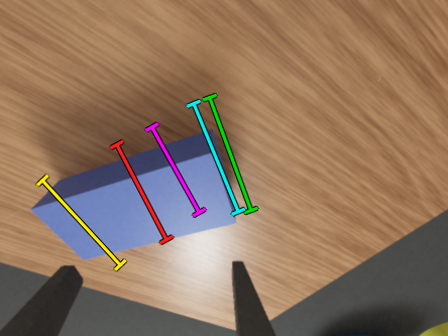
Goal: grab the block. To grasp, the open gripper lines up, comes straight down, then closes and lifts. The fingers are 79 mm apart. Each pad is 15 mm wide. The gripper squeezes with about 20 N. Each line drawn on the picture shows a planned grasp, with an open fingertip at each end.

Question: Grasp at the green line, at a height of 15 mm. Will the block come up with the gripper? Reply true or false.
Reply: false
